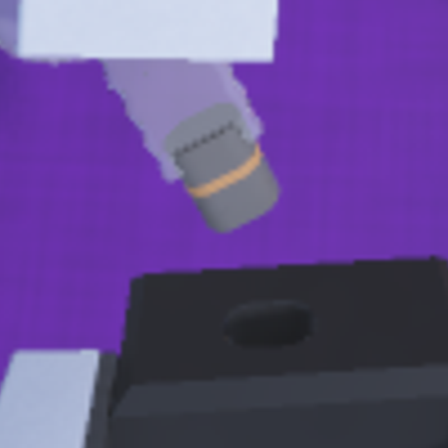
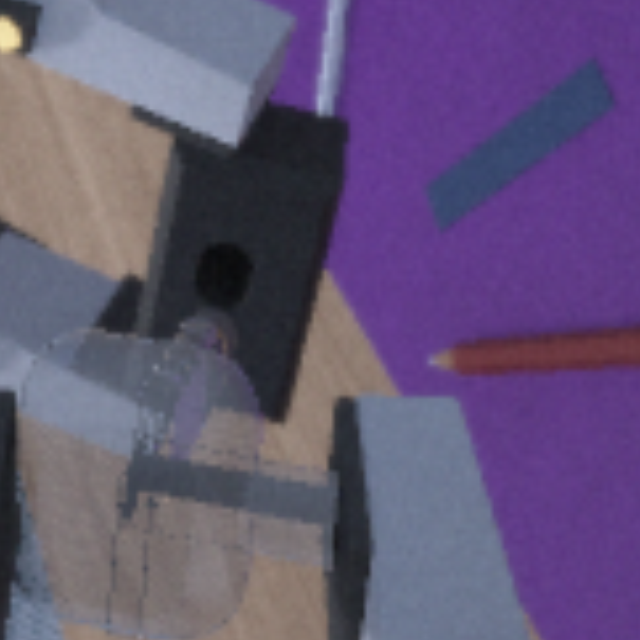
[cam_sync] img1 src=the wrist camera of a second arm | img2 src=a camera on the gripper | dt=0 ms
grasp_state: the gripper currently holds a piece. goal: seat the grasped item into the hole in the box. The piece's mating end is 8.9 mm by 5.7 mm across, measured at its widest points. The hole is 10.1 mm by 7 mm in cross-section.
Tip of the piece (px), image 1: (243, 206)
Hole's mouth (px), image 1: (270, 323)
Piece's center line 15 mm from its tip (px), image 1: (187, 103)
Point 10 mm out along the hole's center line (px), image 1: (267, 245)
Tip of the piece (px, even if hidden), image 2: (211, 346)
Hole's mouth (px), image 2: (224, 276)
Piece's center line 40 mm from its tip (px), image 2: (121, 501)
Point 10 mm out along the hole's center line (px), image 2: (214, 331)
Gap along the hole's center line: 15.2 mm
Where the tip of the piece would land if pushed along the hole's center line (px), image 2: (226, 261)
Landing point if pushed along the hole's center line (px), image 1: (248, 325)
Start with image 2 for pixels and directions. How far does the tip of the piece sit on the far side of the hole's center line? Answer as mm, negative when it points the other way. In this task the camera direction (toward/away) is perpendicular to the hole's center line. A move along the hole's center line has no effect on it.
-2.5
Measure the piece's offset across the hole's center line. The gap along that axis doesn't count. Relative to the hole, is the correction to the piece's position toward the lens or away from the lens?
Away from the lens
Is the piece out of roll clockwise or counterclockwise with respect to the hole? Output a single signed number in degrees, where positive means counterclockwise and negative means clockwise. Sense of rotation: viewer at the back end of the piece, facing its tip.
9
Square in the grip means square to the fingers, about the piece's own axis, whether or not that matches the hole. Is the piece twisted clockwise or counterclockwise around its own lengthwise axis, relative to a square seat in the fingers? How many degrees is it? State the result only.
Clockwise, 3°
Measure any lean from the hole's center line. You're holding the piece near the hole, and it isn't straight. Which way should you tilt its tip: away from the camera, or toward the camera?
toward
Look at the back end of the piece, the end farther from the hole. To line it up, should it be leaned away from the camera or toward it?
Away
